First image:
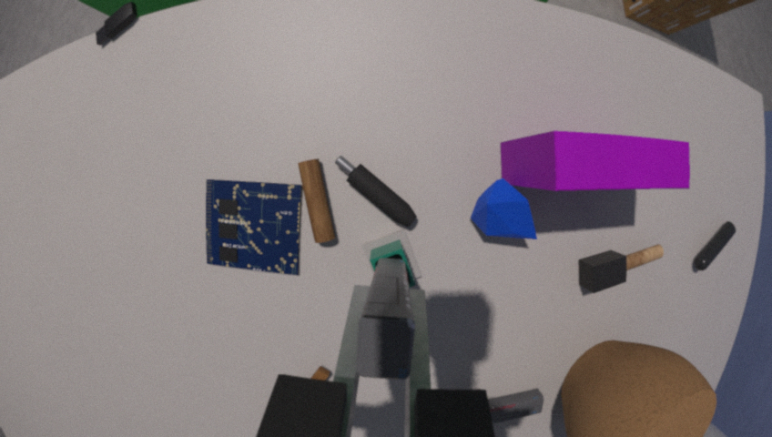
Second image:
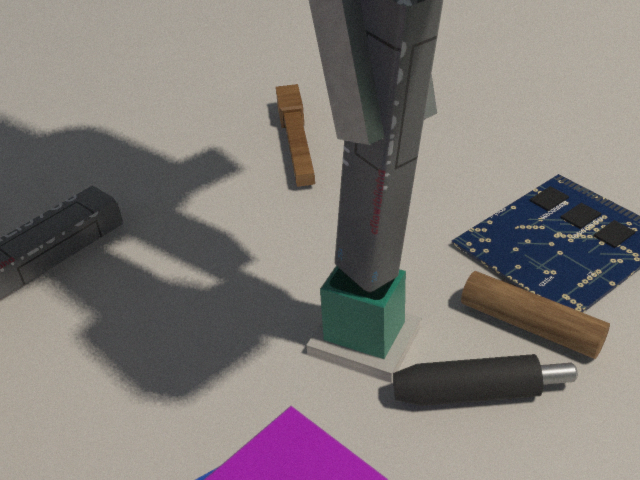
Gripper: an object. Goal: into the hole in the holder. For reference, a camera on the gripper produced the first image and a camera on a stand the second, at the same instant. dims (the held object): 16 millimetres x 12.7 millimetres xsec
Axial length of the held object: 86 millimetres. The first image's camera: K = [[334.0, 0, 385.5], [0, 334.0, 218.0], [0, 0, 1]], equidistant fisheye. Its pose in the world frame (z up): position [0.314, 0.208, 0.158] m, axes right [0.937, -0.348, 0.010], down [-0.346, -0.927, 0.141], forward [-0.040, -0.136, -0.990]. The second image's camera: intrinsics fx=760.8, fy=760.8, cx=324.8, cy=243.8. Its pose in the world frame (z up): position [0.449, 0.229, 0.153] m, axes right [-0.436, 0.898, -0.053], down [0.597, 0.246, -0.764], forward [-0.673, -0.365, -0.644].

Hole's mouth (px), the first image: [392, 273]
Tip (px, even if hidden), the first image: [390, 274]
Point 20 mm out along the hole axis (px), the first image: [394, 287]
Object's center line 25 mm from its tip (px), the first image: [389, 287]
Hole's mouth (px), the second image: [363, 278]
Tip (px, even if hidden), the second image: [366, 269]
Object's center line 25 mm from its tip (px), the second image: [374, 202]
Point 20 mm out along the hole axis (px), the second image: [361, 224]
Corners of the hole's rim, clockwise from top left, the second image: [346, 256], [399, 271], [381, 302], [326, 285]
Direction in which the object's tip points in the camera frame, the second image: [-0.05, 0.73, 0.68]
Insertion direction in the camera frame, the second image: [0.05, 0.76, 0.64]
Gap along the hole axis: 2.8 mm
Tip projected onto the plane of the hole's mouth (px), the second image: [366, 276]
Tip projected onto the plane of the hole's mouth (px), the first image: [390, 273]
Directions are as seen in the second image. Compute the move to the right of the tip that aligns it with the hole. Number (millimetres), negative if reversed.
-0.9
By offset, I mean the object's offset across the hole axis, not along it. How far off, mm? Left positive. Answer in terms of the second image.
-0.9 mm
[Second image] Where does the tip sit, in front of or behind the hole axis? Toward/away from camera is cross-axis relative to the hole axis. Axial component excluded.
Behind
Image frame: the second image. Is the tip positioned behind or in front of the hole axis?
Behind
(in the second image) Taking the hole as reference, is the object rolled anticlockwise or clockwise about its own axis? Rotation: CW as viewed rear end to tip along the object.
Clockwise
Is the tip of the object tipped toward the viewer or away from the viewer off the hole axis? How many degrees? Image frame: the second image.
3 degrees away
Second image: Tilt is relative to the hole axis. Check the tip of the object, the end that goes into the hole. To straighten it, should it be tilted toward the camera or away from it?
Toward the camera
